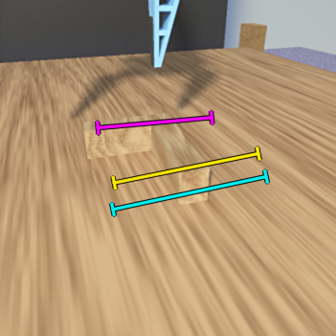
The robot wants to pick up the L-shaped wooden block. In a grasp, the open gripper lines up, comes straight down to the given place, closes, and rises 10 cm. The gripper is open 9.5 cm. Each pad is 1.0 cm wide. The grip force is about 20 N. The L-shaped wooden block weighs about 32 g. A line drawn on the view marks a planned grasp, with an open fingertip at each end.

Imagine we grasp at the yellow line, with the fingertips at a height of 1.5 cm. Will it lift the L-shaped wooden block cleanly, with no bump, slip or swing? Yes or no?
Yes
